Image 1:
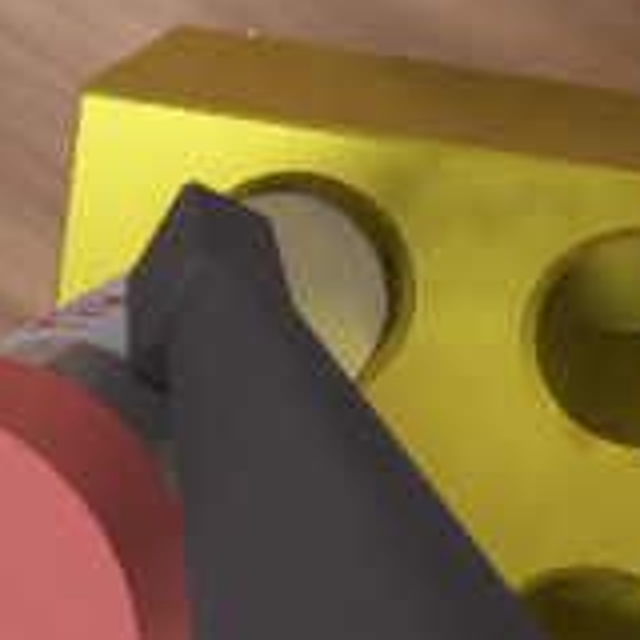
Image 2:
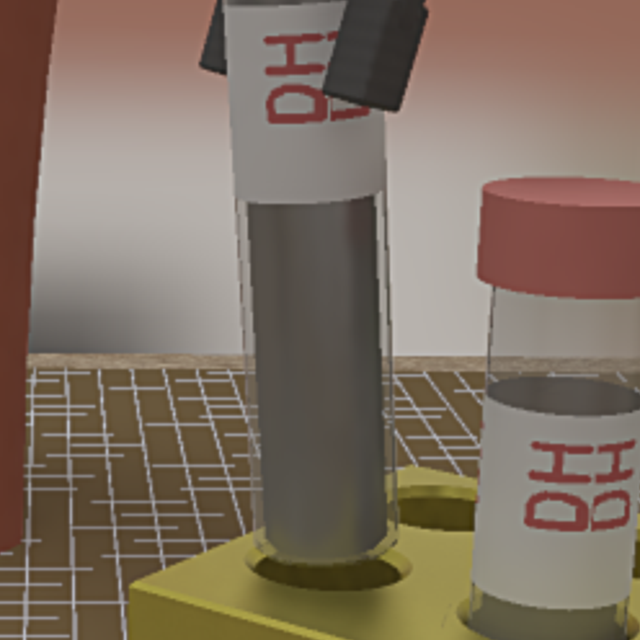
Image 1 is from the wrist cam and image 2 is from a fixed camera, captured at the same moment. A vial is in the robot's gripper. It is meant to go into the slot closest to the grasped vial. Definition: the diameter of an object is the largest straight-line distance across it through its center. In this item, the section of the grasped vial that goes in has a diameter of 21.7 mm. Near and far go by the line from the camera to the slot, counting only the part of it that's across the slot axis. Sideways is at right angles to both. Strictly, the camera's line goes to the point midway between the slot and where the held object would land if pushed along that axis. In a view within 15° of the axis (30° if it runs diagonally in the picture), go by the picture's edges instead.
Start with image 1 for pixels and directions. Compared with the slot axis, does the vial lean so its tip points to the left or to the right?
right

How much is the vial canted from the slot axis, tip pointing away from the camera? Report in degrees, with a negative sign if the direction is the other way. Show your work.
Tip at (284, 294)
50 mm back along its center line: (170, 399)
If it were straight, that would be at (203, 445)
The difference has a component of 22.4 px nearer to the camera
At about 11.82 px/mm, that's 22.4 / 11.82 = 1.9 mm
Its rear end leans asin(1.9 / 50) = 2° that way, so its tip points further from the camera
=> 2

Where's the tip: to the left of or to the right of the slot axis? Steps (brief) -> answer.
Tip at (284, 294), slot at (296, 288)
Gap along the axis ≈ 3.1 mm
Pushed straight in, it lands at (288, 287)
Its miss has a component of 7.7 px to the left
Scale that way ≈ 9.49 px/mm
Offset = 7.7 / 9.49 = 0.8 mm
=> left
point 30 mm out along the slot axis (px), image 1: (256, 366)
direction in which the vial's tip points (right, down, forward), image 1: [0.26, -0.01, 0.96]
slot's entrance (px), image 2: (327, 562)
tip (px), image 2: (326, 544)
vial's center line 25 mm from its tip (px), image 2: (319, 385)
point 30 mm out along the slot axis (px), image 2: (337, 370)
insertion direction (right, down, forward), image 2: [-0.01, 0.96, 0.28]
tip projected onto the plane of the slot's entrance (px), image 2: (325, 564)
